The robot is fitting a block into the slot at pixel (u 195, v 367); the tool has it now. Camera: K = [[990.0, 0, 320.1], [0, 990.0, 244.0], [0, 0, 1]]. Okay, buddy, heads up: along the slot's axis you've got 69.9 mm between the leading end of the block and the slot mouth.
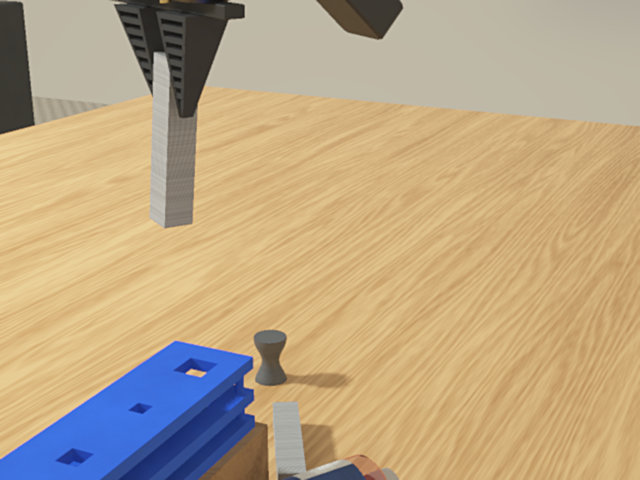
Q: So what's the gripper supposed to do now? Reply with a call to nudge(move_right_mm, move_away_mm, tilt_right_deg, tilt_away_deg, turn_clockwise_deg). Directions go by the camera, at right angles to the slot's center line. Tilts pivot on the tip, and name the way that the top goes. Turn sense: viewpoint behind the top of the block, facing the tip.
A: nudge(8.4, -21.1, -5, 3, -28)
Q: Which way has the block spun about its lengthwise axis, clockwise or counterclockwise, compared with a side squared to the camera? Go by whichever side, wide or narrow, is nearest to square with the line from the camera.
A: counterclockwise
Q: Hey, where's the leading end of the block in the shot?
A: [171, 221]
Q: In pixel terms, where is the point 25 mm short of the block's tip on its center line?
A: [172, 172]
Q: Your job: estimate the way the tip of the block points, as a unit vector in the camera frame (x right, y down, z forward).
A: [-0.09, 0.93, 0.36]
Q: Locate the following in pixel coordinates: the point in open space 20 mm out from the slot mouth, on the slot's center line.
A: [193, 330]
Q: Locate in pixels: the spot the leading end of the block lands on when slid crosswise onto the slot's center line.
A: [189, 233]
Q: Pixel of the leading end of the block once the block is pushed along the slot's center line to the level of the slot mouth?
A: [178, 350]
